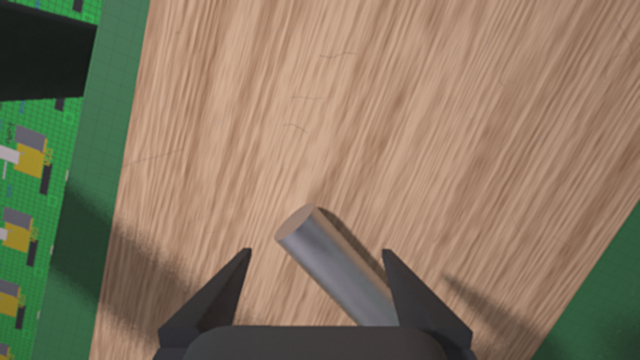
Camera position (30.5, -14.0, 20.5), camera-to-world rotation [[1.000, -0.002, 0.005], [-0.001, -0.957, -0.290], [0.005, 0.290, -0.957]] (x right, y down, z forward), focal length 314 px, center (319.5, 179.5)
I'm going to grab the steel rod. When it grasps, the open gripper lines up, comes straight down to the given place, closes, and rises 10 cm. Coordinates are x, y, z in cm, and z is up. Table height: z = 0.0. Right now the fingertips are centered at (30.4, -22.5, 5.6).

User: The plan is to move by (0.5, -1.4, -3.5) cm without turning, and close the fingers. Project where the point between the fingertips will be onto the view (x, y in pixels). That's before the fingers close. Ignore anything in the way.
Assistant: (324, 243)

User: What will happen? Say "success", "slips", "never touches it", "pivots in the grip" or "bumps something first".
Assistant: slips

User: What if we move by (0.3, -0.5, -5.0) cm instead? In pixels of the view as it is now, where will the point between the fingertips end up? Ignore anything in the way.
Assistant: (321, 221)

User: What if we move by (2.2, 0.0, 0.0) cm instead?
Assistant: (357, 251)
